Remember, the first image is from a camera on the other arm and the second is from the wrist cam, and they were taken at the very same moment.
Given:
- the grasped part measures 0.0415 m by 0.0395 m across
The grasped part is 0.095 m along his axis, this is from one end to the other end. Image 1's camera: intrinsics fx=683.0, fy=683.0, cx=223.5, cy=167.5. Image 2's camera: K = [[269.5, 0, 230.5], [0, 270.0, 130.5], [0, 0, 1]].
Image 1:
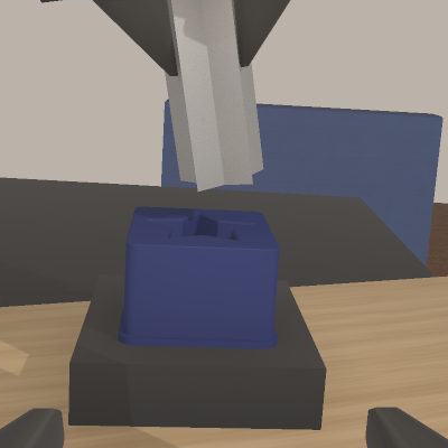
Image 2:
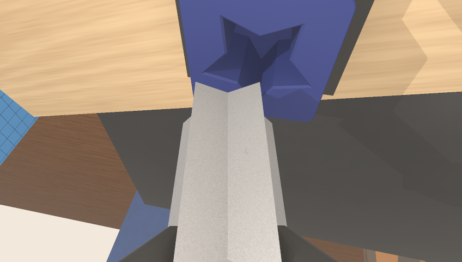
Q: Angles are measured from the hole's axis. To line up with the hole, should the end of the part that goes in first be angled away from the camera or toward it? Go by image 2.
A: toward

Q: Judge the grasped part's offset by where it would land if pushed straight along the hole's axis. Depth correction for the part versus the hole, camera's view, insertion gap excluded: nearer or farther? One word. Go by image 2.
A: nearer

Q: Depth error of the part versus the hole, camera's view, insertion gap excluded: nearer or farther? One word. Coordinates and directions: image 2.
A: farther

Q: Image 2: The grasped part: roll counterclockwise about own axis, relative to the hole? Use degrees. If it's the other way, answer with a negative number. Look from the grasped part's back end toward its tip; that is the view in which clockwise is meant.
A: 0

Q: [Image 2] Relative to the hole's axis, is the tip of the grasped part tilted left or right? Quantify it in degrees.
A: 10° left

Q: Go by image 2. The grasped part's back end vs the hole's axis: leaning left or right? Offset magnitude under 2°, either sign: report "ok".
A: Right

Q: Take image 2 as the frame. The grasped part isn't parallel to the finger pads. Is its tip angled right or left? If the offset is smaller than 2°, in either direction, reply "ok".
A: ok
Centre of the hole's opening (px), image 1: x=201, y=225
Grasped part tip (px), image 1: x=223, y=178
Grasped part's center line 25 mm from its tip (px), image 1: x=216, y=128
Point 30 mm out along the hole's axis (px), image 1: x=204, y=163
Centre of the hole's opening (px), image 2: x=256, y=66
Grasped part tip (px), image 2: x=227, y=113
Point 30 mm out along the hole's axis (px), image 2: x=247, y=115
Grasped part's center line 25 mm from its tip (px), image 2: x=227, y=159
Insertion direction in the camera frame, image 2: [0.18, -0.78, 0.59]
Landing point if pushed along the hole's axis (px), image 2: x=235, y=80
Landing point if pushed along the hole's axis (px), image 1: x=220, y=221

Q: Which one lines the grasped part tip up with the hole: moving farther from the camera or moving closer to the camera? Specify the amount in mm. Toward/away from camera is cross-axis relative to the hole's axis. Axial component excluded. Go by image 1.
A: 11 mm closer

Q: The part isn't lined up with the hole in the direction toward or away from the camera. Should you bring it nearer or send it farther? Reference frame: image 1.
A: Nearer
